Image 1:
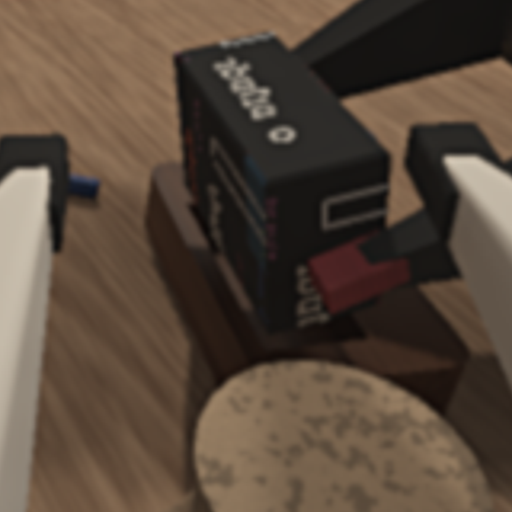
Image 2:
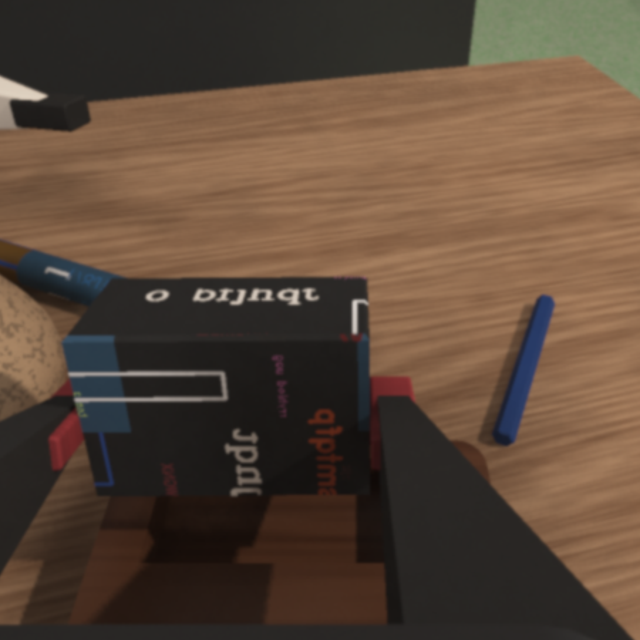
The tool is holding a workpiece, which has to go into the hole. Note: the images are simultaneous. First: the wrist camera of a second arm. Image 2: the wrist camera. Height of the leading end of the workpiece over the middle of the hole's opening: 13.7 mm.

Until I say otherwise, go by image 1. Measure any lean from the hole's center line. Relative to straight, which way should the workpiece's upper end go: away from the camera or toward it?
Its upper end should go away from the camera.

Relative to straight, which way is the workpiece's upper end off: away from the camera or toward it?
Its upper end is off toward the camera.

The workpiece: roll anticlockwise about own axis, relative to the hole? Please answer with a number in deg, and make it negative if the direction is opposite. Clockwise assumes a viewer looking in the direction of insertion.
0

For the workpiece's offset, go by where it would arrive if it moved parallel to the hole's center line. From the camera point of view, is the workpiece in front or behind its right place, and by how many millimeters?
In front, 9.1 mm

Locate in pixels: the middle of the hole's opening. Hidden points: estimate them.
(269, 265)

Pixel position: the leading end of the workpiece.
(272, 241)

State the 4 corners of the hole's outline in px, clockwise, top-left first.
(185, 203), (272, 199), (369, 339), (265, 350)

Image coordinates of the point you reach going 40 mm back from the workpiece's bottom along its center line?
(269, 101)

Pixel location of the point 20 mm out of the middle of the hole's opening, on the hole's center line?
(285, 202)

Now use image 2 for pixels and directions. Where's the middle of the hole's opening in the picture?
(276, 507)

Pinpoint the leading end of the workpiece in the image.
(243, 455)

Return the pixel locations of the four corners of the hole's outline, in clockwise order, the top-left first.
(166, 458), (396, 458), (403, 563), (138, 563)

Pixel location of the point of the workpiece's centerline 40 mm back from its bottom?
(228, 310)

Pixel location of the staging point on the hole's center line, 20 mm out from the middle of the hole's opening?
(270, 459)

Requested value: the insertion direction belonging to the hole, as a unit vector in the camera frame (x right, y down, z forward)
[0.00, 0.79, 0.61]

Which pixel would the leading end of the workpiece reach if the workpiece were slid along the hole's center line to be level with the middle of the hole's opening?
(249, 487)

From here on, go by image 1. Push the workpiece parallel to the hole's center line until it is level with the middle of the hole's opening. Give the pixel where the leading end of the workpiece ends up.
(261, 284)
